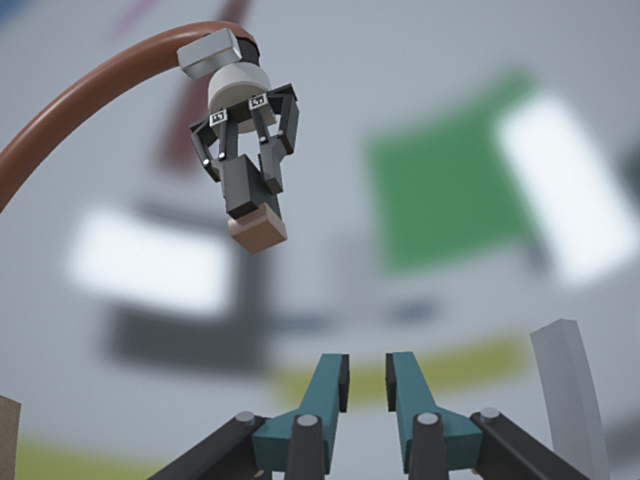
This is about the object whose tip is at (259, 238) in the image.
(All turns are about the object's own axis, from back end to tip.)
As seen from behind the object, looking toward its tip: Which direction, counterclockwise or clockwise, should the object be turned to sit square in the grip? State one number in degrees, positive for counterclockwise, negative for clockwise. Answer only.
7
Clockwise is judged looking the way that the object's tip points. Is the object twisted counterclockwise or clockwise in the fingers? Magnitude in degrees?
clockwise, 7 degrees
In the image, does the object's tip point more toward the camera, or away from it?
toward
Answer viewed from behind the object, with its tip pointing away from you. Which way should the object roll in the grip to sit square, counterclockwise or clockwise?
counterclockwise
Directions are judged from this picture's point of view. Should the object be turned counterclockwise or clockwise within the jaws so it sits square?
clockwise
